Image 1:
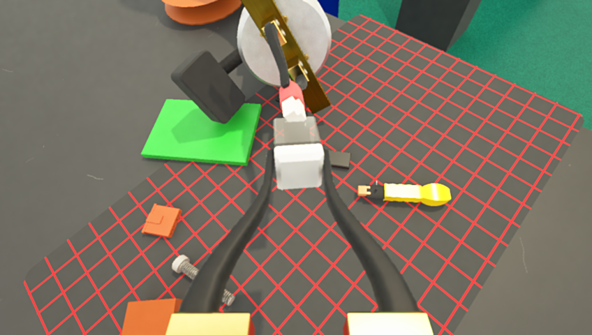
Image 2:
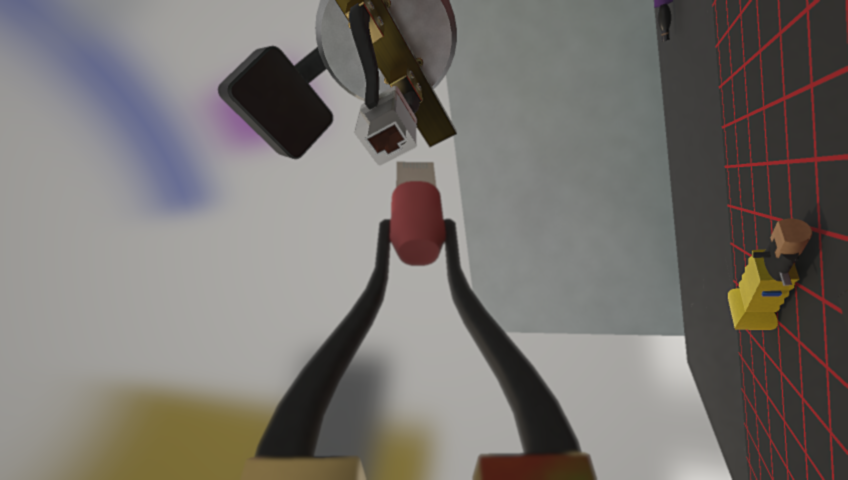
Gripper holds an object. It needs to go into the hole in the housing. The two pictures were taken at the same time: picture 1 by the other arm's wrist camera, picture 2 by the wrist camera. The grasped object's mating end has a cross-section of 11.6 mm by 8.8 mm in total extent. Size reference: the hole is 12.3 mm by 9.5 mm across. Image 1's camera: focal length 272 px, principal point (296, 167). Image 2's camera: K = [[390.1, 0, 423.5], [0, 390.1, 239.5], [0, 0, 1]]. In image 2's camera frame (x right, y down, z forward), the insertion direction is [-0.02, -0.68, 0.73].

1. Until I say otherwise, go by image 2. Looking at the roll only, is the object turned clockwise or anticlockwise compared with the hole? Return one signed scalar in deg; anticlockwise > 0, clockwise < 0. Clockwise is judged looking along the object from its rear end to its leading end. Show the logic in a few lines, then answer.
Across its leading end, its midline runs from (396, 170) to (432, 170)
Matched to the hole, that would run from (399, 178) to (430, 162)
So it's rolled about 31° clockwise
=> -31
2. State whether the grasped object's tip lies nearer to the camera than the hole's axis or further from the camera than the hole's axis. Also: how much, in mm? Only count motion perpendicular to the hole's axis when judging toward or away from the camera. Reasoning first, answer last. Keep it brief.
Image 2: leading end at (414, 170), hole at (385, 139)
Image 1: leading end at (294, 121), hole at (294, 135)
Let g be the gap along the axis, d the offset away from image 2's camera, and s the offset to the right in image 2
s ≈ 10.6 mm
In image 2 it looks 8.3 mm out along the axis: 0.48 g + 0.87 d - 0.06 s = 8.3
In image 1 it looks 1.2 mm across the axis (right is positive): 0.88 d + 0.48 s = 1.2
Solving: g = 26.6 mm, d = -4.4 mm
=> 4.4 mm nearer
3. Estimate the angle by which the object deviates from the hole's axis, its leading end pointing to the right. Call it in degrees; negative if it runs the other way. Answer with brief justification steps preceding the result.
Leading end at (414, 170)
30 mm back along its center line: (417, 232)
If it were straight, that would be at (414, 233)
The difference has a component of 2.9 px to the right
At about 3.8 px/mm, that's 2.9 / 3.8 = 0.8 mm
Its rear end leans asin(0.8 / 30) = 2° that way, so its leading end points to the left
=> -2
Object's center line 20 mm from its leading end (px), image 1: (292, 102)
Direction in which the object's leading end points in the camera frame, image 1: [0.09, 0.67, -0.74]
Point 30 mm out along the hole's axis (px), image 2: (380, 185)
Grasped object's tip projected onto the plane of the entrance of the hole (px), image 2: (414, 130)
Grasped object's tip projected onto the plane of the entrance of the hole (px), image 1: (299, 154)
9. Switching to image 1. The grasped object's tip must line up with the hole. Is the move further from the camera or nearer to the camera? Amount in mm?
11.4 mm nearer
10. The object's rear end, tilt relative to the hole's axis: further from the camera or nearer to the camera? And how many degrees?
2° further
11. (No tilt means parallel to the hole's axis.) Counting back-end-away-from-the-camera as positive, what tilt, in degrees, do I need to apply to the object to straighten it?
-2 degrees
